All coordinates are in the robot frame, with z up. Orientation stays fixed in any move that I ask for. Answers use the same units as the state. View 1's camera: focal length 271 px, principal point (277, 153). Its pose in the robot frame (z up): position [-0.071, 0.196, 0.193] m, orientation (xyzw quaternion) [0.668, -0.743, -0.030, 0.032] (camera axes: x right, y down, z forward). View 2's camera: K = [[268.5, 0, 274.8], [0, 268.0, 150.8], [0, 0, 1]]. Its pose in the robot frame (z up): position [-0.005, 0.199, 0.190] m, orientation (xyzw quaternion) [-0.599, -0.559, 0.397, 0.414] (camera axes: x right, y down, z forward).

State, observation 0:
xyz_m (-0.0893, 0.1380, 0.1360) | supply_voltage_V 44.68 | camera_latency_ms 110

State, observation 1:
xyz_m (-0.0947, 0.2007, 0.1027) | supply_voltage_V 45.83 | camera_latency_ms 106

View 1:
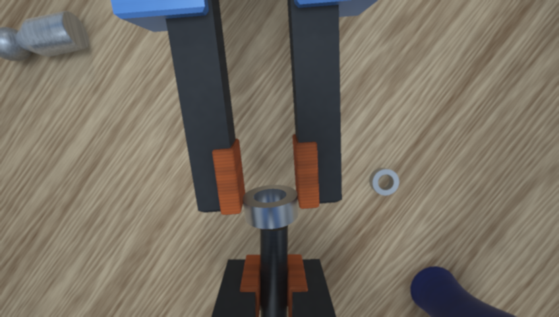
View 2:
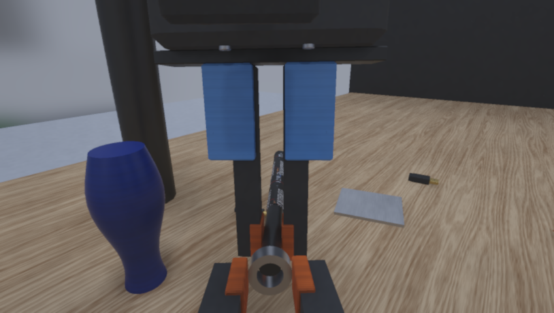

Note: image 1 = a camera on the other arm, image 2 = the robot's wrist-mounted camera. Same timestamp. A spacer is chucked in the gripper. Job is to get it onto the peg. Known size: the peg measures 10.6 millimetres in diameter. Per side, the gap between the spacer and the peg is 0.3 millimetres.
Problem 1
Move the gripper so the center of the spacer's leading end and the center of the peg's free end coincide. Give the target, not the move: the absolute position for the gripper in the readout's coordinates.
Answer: (-0.1015, 0.2007, 0.0942)

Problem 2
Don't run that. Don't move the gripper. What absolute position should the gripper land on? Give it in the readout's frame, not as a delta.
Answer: (-0.0947, 0.2007, 0.1027)

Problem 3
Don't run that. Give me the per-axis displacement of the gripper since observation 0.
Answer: (-0.0054, 0.0627, -0.0333)

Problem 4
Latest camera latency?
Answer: 106 ms
